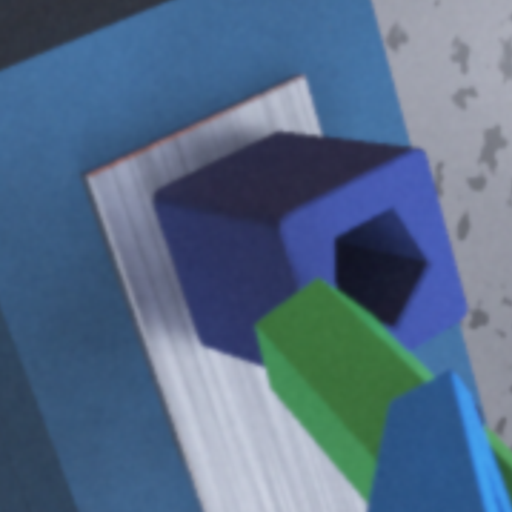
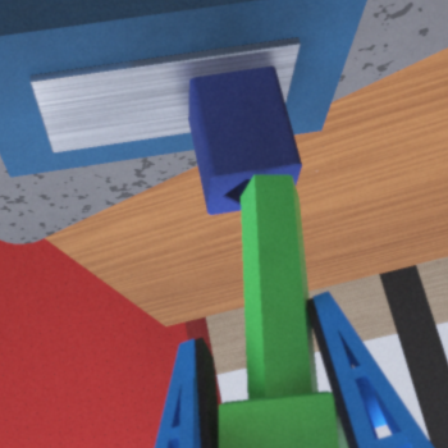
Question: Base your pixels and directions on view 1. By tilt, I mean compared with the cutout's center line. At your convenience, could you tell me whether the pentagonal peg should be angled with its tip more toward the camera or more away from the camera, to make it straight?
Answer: Toward
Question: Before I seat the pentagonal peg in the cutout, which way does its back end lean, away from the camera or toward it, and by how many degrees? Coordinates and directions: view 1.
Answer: Toward the camera, by 4 degrees.
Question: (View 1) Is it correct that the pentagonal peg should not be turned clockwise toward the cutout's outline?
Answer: No
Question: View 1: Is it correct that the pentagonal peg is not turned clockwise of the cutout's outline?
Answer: Yes
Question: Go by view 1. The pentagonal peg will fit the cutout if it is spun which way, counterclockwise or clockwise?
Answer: clockwise
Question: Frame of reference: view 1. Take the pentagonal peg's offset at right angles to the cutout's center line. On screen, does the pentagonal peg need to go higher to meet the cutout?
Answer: Yes
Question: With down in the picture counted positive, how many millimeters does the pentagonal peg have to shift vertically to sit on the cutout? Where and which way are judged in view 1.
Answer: -10 mm
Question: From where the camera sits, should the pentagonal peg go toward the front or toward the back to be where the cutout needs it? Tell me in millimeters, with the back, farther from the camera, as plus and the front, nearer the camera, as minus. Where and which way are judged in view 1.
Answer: +14 mm
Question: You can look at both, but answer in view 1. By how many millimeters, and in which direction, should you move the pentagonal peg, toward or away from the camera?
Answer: 14 mm away from the camera
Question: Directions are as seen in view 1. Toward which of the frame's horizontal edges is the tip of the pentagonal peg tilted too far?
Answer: Toward the top edge
